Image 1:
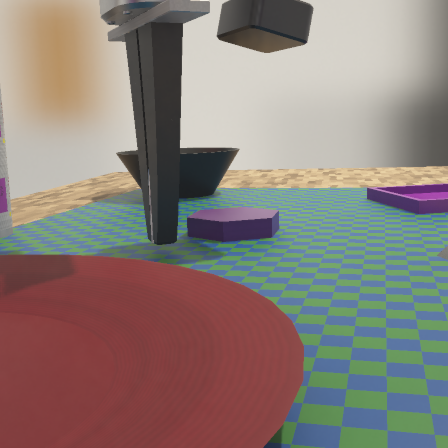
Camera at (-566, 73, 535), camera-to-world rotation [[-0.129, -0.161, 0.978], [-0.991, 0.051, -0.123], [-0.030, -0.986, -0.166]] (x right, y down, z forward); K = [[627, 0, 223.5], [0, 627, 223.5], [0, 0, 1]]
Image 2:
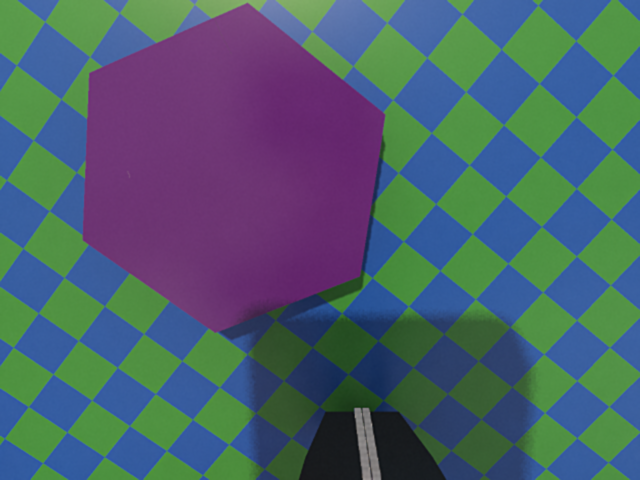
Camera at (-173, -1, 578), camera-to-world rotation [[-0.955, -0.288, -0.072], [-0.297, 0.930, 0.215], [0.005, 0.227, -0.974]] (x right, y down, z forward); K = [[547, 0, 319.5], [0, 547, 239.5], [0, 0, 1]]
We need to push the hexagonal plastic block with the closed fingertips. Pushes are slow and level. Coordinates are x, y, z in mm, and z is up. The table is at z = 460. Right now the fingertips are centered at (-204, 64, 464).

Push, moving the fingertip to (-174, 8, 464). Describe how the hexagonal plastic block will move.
It slides, and turns counterclockwise by about 20° (seen from above).
